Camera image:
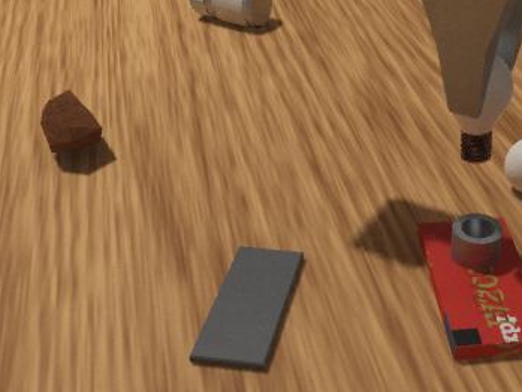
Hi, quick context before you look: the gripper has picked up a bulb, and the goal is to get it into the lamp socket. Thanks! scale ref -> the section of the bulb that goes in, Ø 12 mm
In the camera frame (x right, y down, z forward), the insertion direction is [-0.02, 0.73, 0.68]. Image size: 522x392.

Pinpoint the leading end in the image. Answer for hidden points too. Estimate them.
[476, 157]

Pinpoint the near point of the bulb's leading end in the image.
[474, 164]

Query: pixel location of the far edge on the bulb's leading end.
[477, 150]

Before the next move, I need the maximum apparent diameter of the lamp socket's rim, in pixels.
34 px

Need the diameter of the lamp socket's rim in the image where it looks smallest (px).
20 px

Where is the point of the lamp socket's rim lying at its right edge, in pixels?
[494, 229]

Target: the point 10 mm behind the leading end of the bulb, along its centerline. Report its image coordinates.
[476, 132]

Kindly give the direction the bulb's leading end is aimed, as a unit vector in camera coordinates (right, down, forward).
[0.05, 0.79, 0.61]

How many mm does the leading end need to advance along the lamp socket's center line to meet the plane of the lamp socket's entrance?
23 mm

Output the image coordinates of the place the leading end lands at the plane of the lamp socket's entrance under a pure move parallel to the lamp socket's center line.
[470, 207]

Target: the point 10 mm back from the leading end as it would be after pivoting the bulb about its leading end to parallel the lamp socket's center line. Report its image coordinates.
[478, 133]

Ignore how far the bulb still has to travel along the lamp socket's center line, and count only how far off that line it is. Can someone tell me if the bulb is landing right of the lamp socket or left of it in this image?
It's landing left of it.

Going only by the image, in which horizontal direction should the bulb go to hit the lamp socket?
Rightward

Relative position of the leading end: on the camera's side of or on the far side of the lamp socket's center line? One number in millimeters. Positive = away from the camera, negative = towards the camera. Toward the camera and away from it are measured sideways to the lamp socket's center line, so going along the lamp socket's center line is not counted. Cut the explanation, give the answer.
13

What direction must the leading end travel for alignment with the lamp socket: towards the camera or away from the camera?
towards

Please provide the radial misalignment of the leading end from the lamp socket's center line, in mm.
14 mm
